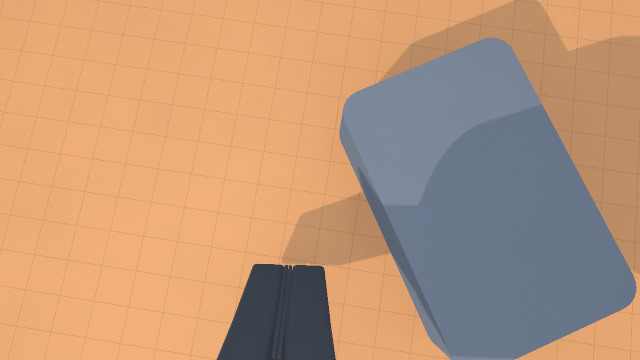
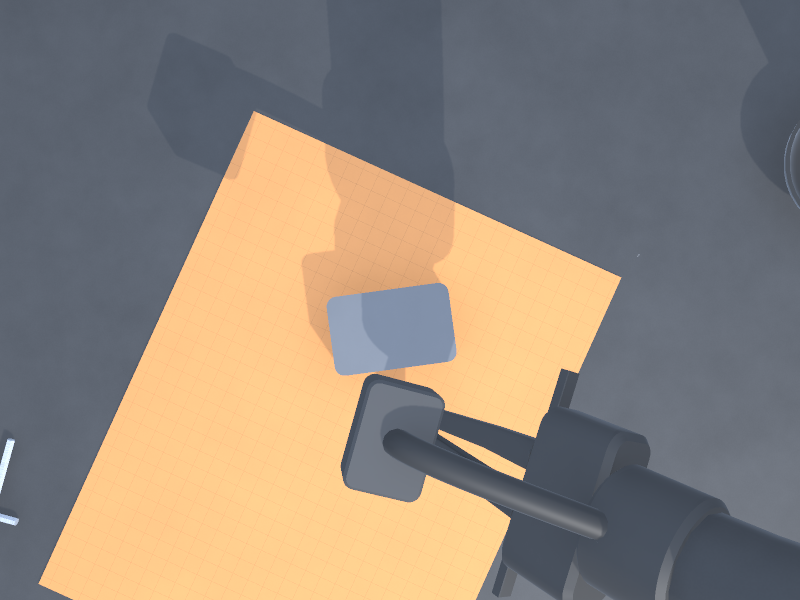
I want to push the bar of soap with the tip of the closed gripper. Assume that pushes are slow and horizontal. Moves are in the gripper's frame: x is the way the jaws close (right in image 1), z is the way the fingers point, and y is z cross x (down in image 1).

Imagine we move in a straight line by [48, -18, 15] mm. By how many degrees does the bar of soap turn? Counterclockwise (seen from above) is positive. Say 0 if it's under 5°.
0
